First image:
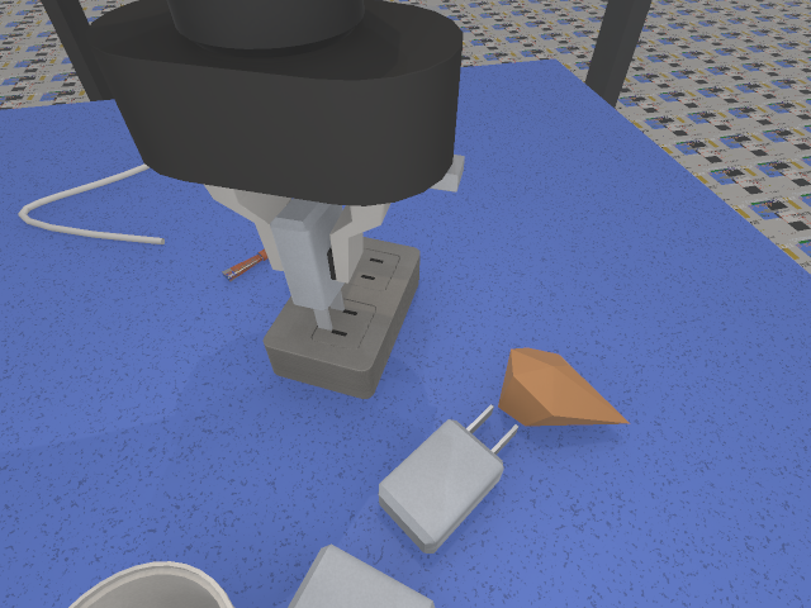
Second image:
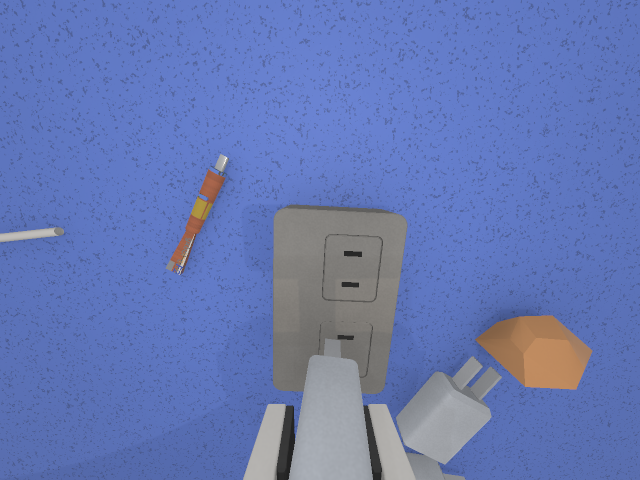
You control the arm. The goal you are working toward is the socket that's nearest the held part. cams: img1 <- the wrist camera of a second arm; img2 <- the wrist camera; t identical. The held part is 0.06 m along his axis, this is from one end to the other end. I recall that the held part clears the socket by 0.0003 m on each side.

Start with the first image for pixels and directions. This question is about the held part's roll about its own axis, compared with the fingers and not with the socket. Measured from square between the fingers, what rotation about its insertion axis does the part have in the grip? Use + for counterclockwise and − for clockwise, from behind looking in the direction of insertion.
-5°

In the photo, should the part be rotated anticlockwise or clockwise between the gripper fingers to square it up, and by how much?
It should be rotated 5° anticlockwise between the fingers.

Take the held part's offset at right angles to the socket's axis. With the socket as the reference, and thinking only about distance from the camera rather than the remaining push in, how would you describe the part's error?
Further from the camera than the target

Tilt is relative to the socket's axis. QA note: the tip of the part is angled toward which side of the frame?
Right

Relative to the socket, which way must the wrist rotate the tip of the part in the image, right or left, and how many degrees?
Left, 3 degrees

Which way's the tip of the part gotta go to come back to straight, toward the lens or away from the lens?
Away

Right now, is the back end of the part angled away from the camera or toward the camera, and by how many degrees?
Away from the camera, 5 degrees

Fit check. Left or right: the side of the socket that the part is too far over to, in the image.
Left

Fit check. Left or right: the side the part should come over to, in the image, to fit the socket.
Right

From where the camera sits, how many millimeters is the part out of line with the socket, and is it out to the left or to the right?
5.4 mm, to the left
